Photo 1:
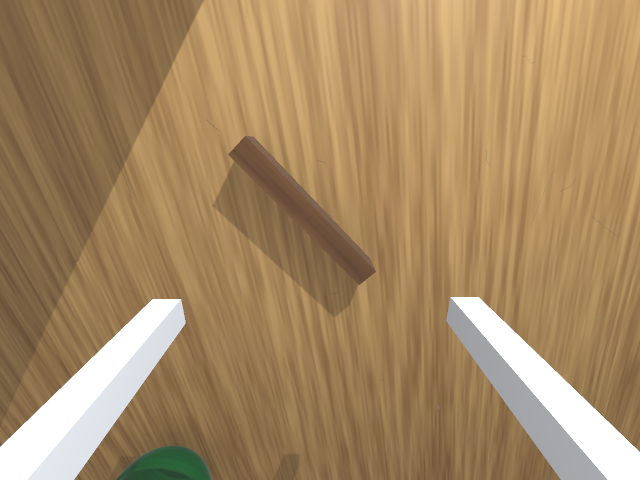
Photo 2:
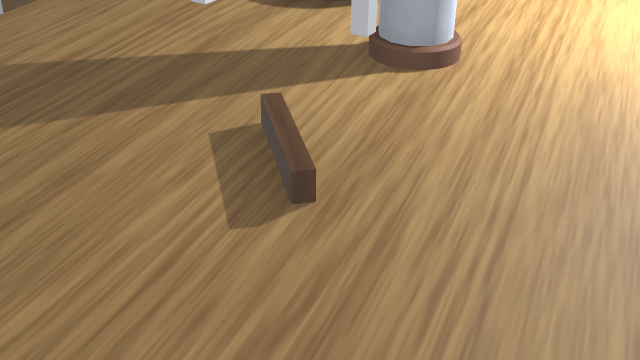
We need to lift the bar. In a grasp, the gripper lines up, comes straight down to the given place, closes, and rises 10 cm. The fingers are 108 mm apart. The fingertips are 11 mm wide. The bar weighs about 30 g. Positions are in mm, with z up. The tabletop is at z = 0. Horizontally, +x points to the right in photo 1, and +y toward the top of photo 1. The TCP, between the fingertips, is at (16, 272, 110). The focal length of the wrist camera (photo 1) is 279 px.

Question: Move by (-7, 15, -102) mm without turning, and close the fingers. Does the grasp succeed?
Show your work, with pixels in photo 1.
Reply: Open fingertips: (232, 213) and (379, 212)
Their height above the table: 8 mm
Way in: clear.
The fingers overlap it by 16 mm from their tips.
Width at the pads: 31 mm
Once gripped, the pads press on it head-on.
Weight: about 30 g
Center of mass: (308, 213), 1 mm horizontally from the middle of where it's gripped
The pads can hold that.
Answer: Yes.
